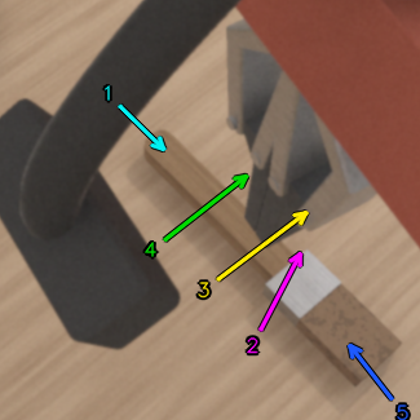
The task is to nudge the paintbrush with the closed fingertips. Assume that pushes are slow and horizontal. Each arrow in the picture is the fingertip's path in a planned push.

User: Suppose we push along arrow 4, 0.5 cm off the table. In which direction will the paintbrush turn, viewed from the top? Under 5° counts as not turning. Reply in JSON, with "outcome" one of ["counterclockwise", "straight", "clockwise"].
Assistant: {"outcome": "clockwise"}
